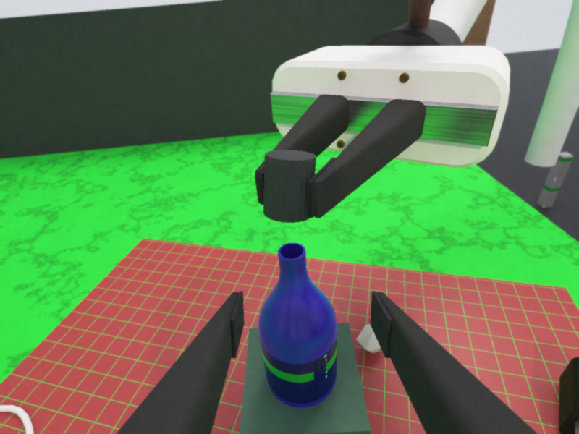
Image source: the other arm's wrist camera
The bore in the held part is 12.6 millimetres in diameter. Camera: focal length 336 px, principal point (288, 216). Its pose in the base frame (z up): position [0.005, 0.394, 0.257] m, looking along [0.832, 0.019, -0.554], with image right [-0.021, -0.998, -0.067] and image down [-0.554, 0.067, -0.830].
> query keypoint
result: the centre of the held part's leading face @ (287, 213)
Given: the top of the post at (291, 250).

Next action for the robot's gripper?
Swing the held part's top 7.0° left and 11.8° to the near side, pivoting on its lower end. Shift the held part 1.4 mm to the far side. Then slide it straight on.
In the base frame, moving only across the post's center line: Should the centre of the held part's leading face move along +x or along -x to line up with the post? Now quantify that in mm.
1.4 mm +x
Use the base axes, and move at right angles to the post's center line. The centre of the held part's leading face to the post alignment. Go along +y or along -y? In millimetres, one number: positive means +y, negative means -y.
-0.4
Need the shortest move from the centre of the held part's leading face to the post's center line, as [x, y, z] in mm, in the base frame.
[1.4, -0.4, 0.0]
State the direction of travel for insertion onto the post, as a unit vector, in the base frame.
[0.00, 0.00, -1.00]
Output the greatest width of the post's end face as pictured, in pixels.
28
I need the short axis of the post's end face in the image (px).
18
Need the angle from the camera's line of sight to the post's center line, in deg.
50.4
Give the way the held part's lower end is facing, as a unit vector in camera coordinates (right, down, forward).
[-0.05, 0.93, 0.37]
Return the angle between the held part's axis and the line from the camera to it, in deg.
68.7
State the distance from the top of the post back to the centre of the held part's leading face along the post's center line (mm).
19.4
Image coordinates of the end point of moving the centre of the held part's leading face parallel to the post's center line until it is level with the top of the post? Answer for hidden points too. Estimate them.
(290, 253)
